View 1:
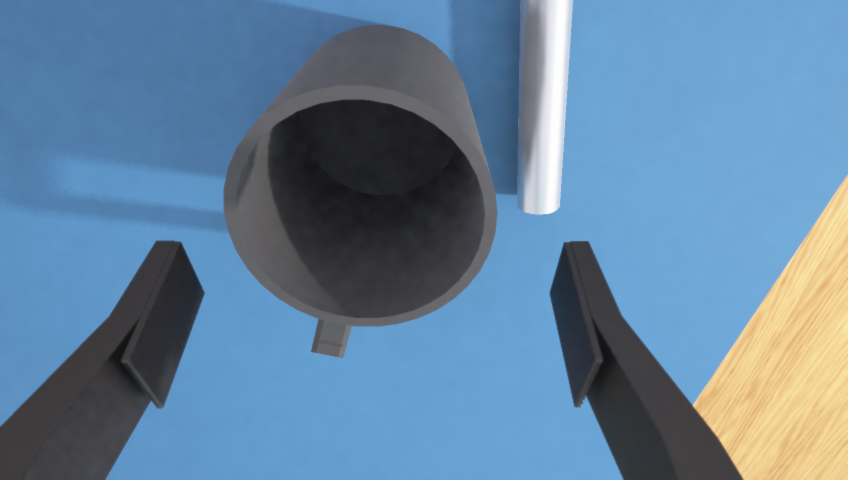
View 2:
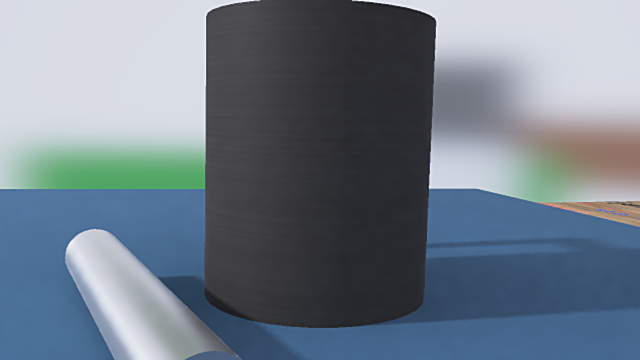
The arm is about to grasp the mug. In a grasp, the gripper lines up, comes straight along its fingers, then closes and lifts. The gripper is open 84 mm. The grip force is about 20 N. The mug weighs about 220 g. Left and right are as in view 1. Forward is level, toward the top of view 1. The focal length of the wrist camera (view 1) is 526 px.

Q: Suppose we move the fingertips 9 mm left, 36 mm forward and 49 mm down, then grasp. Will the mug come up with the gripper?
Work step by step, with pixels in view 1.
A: Open fingertips: (195, 60) and (499, 62)
Their height above the table: 73 mm
Way in: clear.
The fingers overlap it by 23 mm from their tips.
They meet a corner or a slope.
That's too steep for friction to hold.
Answer: No

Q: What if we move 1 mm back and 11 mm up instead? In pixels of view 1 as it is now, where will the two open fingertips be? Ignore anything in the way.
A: (176, 299) and (566, 299)

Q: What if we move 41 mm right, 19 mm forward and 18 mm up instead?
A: (357, 237) and (810, 238)

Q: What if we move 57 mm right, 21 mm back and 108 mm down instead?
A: (429, 167) and (624, 168)

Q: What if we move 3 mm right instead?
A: (207, 267) and (568, 268)

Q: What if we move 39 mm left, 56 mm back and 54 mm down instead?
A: (177, 312) and (401, 312)

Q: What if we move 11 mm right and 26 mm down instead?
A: (269, 215) and (574, 215)

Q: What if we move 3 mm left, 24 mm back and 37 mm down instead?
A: (244, 266) and (509, 266)

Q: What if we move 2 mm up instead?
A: (190, 273) and (558, 274)
